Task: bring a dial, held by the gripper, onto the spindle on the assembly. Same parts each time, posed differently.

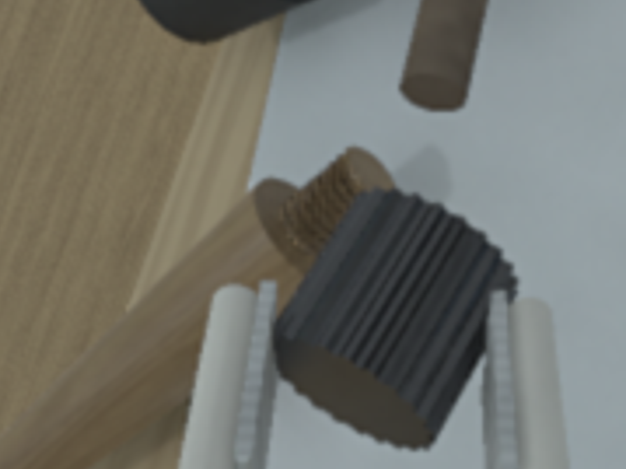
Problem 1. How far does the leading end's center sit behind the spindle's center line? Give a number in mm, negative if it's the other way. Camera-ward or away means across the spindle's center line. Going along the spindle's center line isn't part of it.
0.7
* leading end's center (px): (435, 246)
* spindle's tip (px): (433, 93)
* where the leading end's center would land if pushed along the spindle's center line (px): (466, 104)
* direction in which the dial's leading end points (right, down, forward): [0.48, -0.74, 0.46]

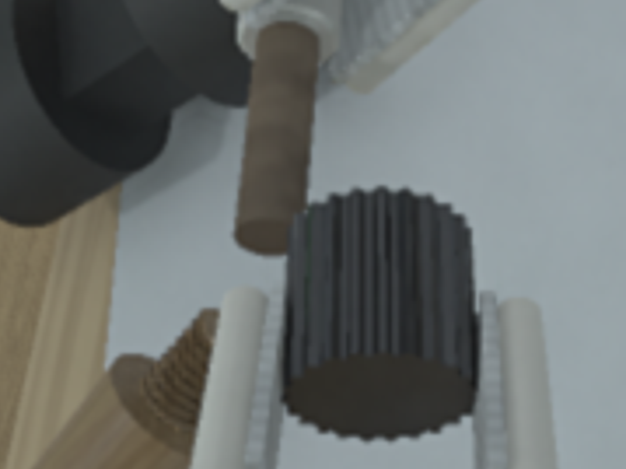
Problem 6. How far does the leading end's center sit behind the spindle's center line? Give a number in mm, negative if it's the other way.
-3.8
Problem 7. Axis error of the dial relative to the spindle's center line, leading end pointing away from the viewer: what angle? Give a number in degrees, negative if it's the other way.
0
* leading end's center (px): (379, 238)
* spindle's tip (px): (268, 238)
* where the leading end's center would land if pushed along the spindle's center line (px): (380, 227)
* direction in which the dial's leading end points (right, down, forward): [-0.01, -0.79, 0.61]

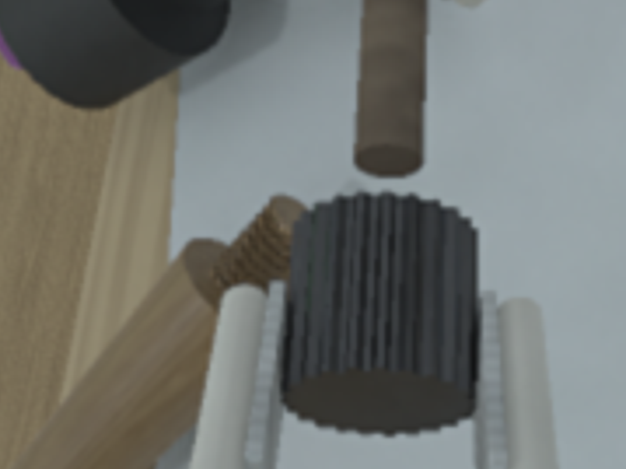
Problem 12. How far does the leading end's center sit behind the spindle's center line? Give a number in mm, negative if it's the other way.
0.0
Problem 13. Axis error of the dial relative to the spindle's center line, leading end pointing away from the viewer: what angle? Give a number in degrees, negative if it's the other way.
0
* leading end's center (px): (385, 234)
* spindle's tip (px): (388, 162)
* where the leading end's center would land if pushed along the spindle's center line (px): (388, 162)
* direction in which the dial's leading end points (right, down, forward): [0.03, -0.86, 0.52]

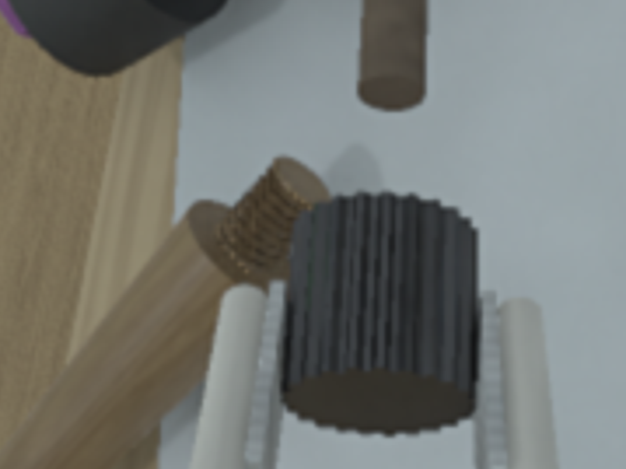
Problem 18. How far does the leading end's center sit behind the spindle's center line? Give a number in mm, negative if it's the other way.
0.0
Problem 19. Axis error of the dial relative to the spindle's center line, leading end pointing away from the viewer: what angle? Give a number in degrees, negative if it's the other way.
0
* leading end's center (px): (385, 234)
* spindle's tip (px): (391, 93)
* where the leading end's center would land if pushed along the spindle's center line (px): (391, 94)
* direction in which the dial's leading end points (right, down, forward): [0.03, -0.86, 0.52]

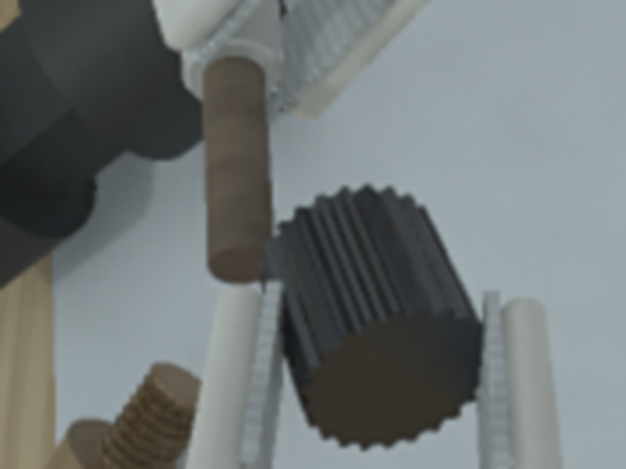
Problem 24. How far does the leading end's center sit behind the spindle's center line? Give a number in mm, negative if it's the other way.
-5.0
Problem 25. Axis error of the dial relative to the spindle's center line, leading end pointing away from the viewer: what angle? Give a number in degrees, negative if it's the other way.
12
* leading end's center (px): (347, 255)
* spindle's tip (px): (242, 266)
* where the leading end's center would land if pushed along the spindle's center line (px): (345, 233)
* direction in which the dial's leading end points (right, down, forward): [-0.29, -0.59, 0.75]

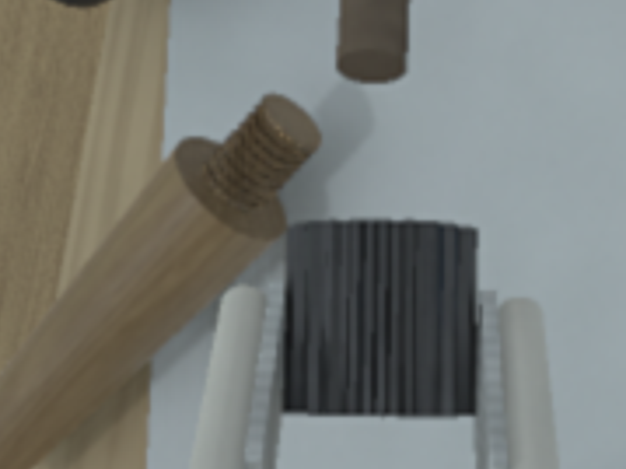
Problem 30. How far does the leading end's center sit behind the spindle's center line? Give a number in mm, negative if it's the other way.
2.6
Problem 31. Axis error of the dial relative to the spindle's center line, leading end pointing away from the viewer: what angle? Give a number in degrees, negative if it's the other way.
-16
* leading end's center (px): (382, 229)
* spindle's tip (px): (371, 67)
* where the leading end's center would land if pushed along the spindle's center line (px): (388, 79)
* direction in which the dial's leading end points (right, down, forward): [0.01, -0.98, 0.18]
